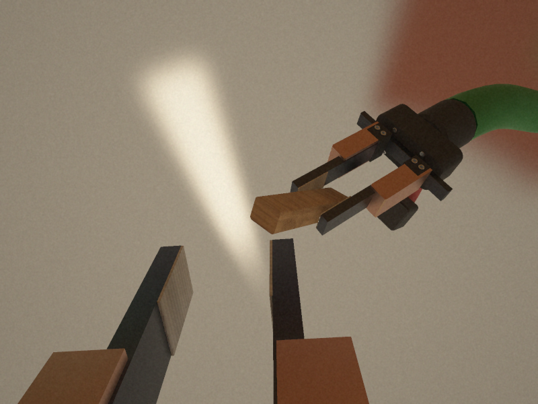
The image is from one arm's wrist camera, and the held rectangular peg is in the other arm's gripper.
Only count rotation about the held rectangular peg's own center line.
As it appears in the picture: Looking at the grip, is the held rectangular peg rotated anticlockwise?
Yes
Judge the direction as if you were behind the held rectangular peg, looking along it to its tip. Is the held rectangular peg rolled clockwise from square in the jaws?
Yes
